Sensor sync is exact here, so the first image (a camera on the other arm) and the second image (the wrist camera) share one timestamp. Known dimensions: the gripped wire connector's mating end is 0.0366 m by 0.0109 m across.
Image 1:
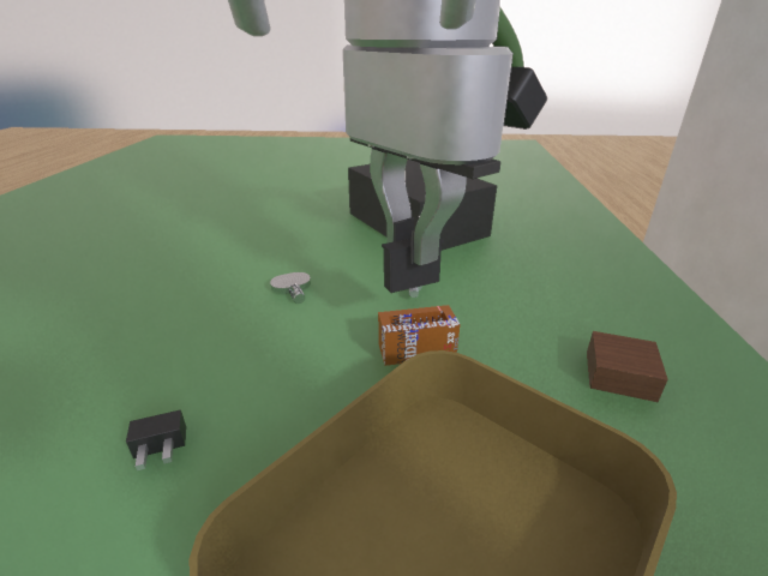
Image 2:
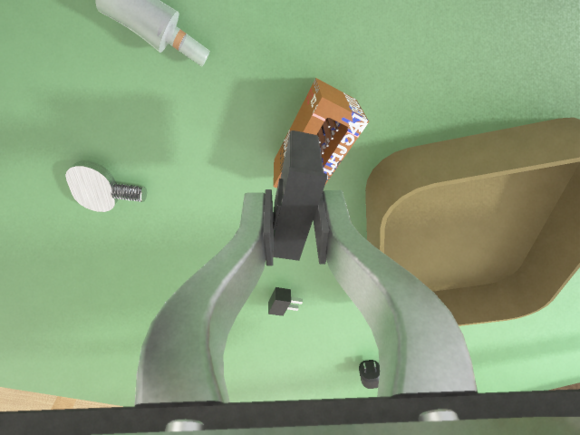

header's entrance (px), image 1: (418, 318)
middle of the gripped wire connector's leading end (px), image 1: (412, 284)
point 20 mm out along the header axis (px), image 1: (419, 292)
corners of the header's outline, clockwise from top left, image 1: (388, 316), (443, 310), (448, 320), (392, 326)
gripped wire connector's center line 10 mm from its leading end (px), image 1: (412, 270)
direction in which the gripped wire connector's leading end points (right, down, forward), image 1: [0.01, 0.88, 0.47]
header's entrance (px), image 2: (317, 156)
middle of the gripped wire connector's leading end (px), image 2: (294, 173)
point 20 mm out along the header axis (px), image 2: (321, 181)
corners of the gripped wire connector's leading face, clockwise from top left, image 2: (290, 129), (319, 135), (298, 209), (274, 205)
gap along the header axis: 19.3 mm
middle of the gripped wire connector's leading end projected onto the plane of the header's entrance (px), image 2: (292, 150)
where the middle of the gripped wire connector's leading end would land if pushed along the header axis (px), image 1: (411, 308)
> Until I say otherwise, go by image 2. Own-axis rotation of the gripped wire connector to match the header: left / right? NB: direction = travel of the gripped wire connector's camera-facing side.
right
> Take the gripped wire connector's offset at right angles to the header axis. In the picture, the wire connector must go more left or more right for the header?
More right
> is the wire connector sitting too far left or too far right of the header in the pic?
too far left
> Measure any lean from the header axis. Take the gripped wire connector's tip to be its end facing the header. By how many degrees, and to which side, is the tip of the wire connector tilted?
2° to the right
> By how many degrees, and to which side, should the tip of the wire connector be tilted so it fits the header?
2° to the left
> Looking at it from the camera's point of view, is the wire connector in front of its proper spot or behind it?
front
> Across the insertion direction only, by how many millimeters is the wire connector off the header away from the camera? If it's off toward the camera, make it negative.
-5.2 mm
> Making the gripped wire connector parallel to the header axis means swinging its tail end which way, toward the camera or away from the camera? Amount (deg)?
away, 1°
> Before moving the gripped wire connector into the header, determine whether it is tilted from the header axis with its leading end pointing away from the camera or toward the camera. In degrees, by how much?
away, 1°
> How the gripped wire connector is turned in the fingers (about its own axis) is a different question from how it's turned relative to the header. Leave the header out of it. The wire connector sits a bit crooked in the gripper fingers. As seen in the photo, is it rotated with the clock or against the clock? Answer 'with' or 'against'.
with
